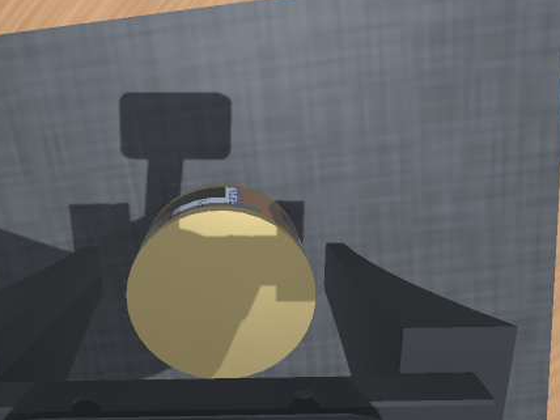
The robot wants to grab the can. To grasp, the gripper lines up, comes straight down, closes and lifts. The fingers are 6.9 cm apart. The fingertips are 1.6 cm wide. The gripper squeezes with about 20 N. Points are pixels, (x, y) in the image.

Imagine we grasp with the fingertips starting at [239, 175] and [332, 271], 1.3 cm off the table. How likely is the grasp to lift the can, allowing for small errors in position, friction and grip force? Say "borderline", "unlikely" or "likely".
unlikely
